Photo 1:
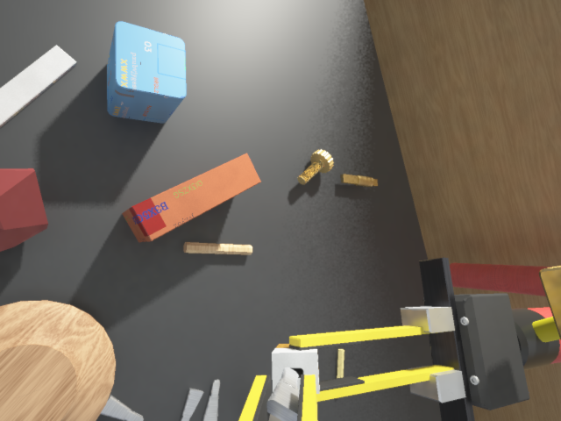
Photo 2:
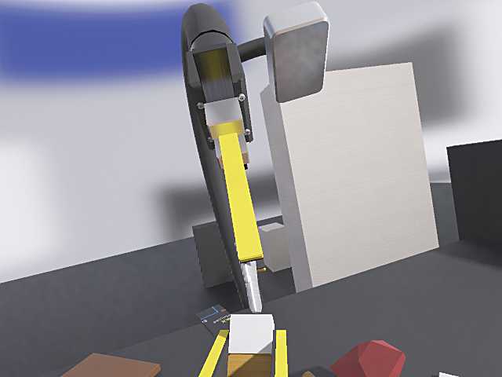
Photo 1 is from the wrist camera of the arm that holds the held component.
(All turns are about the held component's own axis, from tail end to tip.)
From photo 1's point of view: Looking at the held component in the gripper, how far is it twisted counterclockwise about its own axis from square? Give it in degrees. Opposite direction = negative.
-31
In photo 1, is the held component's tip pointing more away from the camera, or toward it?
away
